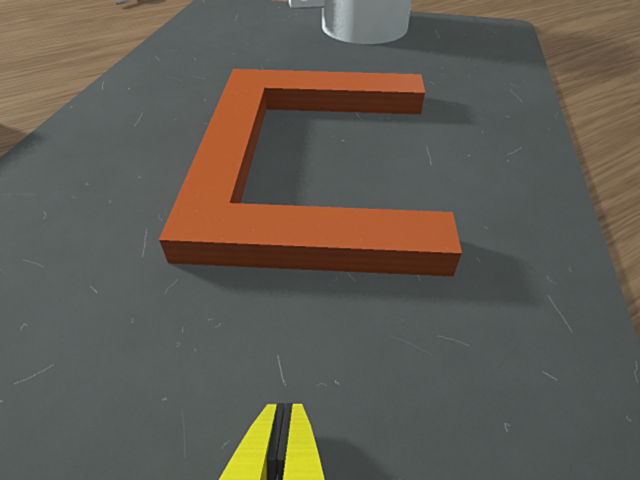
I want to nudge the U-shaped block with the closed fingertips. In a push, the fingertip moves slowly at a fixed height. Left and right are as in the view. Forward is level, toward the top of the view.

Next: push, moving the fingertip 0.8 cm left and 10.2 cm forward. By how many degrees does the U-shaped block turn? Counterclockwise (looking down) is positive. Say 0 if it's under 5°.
0
